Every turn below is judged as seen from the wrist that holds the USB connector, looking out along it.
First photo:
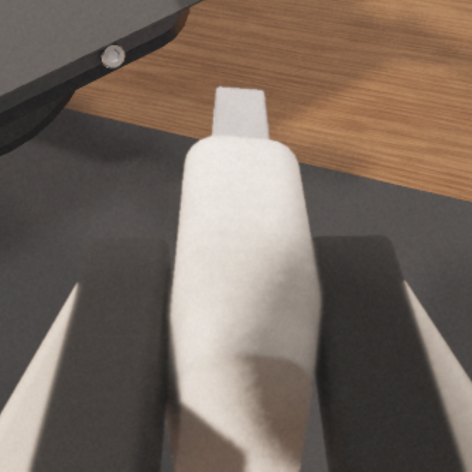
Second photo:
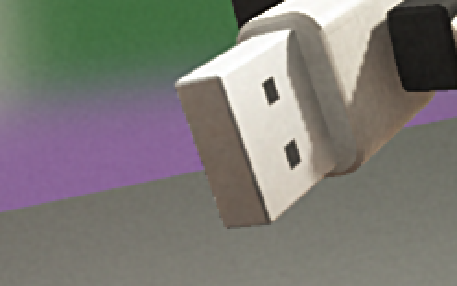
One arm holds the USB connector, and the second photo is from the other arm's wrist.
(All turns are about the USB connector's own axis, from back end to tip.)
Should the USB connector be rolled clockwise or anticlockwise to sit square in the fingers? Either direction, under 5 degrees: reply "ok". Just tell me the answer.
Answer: anticlockwise
